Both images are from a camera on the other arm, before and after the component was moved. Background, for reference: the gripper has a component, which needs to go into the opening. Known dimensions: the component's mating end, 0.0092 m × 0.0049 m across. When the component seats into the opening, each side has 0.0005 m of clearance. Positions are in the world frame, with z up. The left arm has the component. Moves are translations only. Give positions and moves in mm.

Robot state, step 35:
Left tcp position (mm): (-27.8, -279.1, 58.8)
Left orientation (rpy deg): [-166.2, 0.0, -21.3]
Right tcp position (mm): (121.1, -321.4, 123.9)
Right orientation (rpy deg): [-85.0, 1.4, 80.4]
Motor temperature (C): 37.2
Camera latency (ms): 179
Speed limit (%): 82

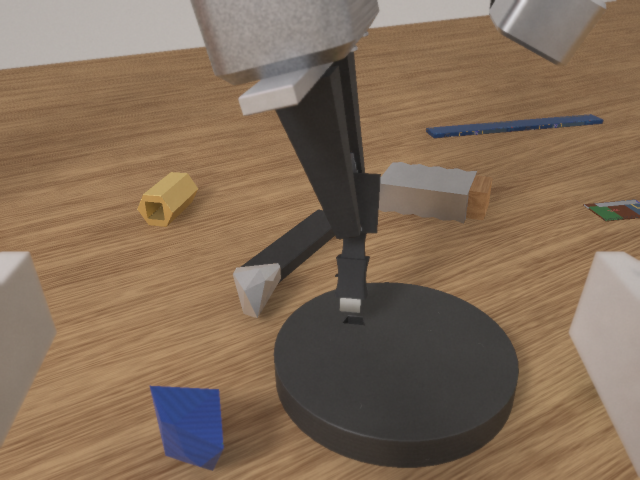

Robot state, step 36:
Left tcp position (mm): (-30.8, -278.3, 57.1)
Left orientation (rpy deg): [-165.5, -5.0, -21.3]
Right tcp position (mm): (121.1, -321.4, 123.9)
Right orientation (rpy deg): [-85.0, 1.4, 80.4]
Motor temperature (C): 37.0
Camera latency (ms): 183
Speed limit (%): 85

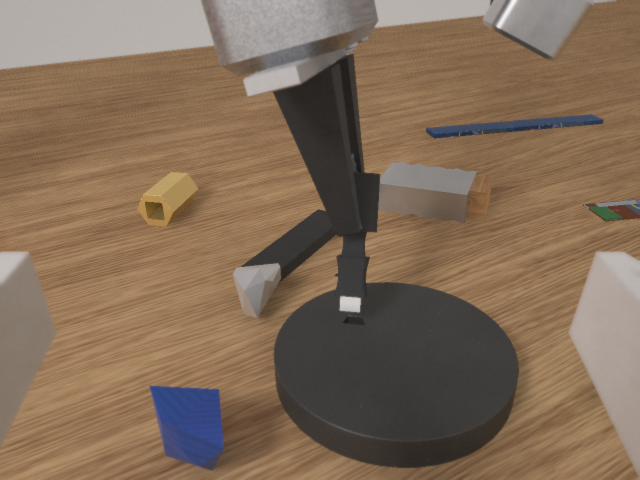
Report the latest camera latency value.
183 ms
